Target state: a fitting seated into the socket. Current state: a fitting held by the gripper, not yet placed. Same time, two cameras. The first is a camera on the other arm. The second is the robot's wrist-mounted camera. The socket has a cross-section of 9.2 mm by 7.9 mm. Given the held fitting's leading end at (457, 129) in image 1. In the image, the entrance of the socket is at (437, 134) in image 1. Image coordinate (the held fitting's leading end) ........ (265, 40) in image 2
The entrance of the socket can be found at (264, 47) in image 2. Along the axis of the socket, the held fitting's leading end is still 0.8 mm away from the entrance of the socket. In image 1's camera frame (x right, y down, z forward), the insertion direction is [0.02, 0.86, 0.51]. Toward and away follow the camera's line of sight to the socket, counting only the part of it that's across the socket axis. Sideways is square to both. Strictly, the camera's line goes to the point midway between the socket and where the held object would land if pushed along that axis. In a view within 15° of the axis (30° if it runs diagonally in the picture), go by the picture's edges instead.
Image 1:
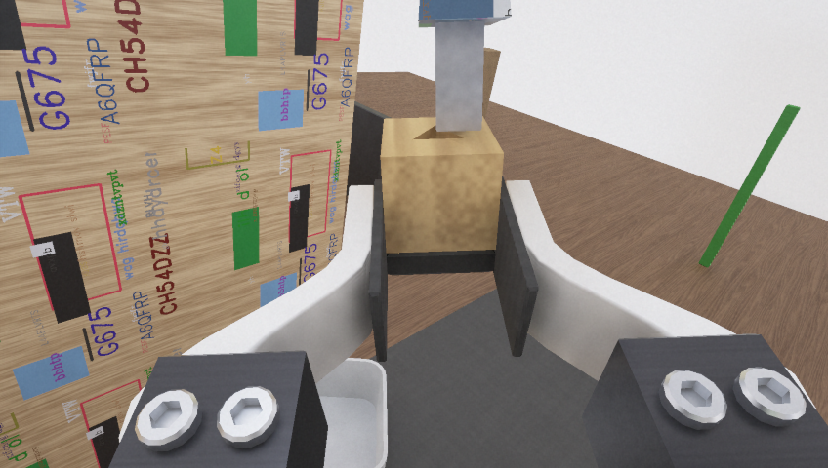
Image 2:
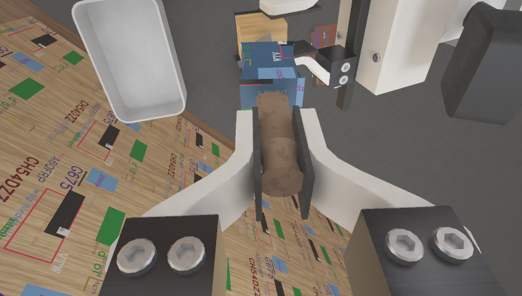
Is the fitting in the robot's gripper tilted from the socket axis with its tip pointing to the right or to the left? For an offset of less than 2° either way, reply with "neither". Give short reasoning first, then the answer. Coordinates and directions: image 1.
Tip at (457, 129)
10 mm back along its center line: (458, 70)
If it were straight, that would be at (459, 71)
The difference has a component of 1.2 px to the left
At about 5.91 px/mm, that's 1.2 / 5.91 = 0.2 mm
Its tail end leans asin(0.2 / 10) = 1° that way, so its tip points to the right
Final answer: neither
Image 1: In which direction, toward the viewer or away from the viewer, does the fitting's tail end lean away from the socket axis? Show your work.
If it were straight, the fitting would be seen about 72° from end-on
It's seen about 81° from end-on
Its tail end leans 81 - 72 = 9° away from the viewer, so its tip points toward the viewer
Final answer: Away
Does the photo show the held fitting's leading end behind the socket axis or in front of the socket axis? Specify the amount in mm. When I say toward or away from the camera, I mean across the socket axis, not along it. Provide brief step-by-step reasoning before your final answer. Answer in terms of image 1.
Image 1: tip at (457, 129), socket at (437, 134)
Image 2: tip at (265, 40), socket at (264, 47)
Let g be the gap along the axis, d the offset away from image 1's camera, and s the offset to the right in image 1
s ≈ 3.7 mm
In image 1 it looks 0.8 mm out along the axis: 0.95 g + 0.31 d - 0.01 s = 0.8
In image 2 it looks 1.6 mm across the axis (right is positive): -0.87 d + 0.49 s = 1.6
Solving: g = 0.8 mm, d = 0.2 mm
Final answer: 0.2 mm behind
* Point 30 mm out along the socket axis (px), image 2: (280, 78)
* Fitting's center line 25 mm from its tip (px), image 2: (268, 66)
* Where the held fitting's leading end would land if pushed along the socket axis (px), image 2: (264, 40)
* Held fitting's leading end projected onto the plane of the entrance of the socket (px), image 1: (457, 133)
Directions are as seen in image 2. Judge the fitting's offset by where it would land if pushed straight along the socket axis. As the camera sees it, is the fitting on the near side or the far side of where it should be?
the near side
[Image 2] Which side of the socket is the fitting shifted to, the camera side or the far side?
The camera side, 3.3 mm.
